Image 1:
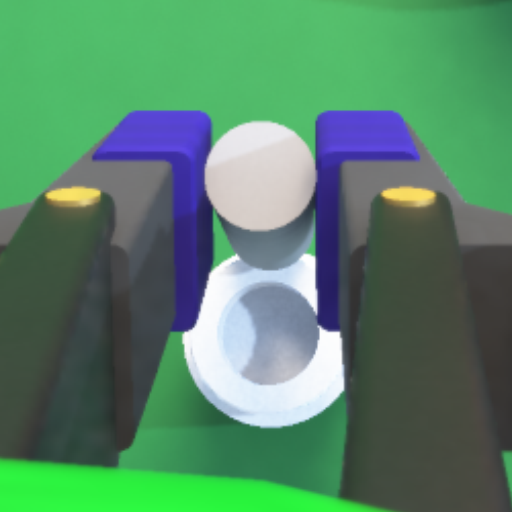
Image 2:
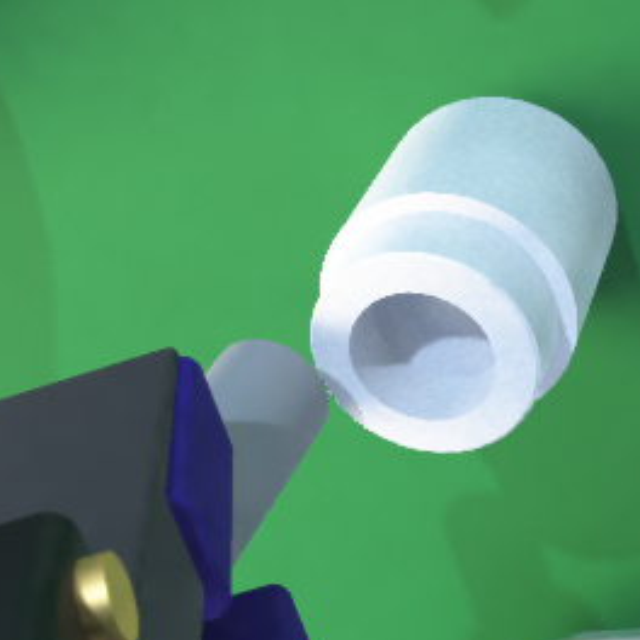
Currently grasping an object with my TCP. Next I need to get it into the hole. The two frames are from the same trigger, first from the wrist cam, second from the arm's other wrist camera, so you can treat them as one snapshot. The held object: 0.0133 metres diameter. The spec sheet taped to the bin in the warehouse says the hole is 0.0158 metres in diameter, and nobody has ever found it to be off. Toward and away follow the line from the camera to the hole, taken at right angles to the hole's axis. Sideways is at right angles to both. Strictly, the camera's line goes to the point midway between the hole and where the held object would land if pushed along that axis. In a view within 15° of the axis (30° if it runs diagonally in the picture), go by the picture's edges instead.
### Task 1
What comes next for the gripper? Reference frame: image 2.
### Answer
Swing the object's back end 2° right, pivoting on its leading end. Move the object 11.9 mm right and 10.1 mm toward the camera. Then slide it straight in.
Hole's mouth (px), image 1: [268, 332]
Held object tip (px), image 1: [270, 226]
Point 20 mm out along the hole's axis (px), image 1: [258, 326]
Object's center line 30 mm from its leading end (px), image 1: [263, 190]
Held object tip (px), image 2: [269, 393]
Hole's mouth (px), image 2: [421, 358]
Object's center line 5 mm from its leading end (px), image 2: [251, 419]
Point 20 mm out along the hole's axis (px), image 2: [362, 474]
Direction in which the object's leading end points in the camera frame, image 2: [0.39, -0.52, 0.76]
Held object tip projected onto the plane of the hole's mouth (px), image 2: [285, 367]
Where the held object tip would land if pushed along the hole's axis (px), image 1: [272, 231]

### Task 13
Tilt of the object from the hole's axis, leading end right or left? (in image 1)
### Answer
Left
